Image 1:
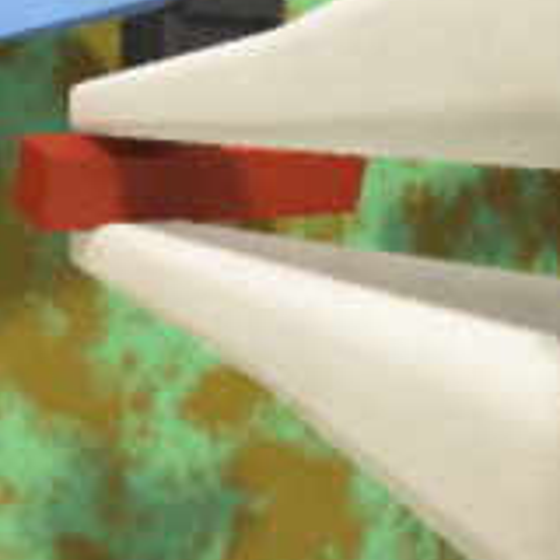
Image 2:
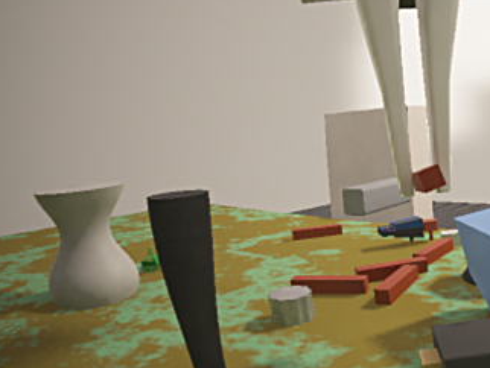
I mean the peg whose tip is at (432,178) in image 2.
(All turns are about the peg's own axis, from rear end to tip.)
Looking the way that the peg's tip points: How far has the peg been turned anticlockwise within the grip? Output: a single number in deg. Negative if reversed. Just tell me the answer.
-17
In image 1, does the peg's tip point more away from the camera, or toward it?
Away
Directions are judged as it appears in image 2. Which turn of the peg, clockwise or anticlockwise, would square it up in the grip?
Clockwise
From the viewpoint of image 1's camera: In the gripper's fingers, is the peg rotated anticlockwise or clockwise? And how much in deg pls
Clockwise, 17°
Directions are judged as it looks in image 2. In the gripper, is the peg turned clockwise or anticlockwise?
Anticlockwise
